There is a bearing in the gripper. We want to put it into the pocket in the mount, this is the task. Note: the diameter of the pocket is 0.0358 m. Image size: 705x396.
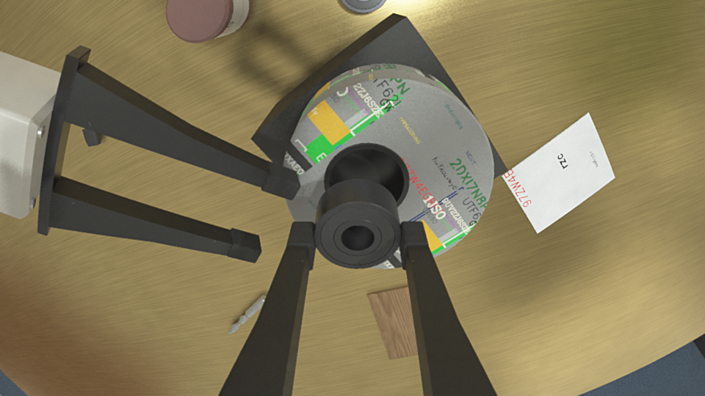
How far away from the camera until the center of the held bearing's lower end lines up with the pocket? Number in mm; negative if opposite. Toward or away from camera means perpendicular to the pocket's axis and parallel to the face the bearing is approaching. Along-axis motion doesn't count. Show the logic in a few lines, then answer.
Leading end at [357, 213], pocket at [366, 183]
Gap along the axis ≈ 22.0 mm
Pushed straight in, it lands at [357, 189]
Its miss has a component of 5.2 px away from the camera
Scale that way ≈ 1.84 px/mm
Offset = 5.2 / 1.84 = 2.8 mm
=> -2.8
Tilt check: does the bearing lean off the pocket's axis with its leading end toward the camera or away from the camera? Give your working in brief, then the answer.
Leading end at [357, 213]
10 mm back along its center line: [357, 228]
If it were straight, that would be at [357, 226]
The difference has a component of 1.6 px away from the camera
At about 2.02 px/mm, that's 1.6 / 2.02 = 0.8 mm
Its tail end leans asin(0.8 / 10) = 5° that way, so its leading end points toward the camera
=> Toward
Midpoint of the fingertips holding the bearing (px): [357, 234]
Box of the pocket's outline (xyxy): [329, 149, 404, 215]
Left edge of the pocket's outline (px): [329, 184]
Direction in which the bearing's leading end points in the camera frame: [-0.01, -0.56, 0.83]
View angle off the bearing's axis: 37 degrees
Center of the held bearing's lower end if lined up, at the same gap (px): [368, 207]
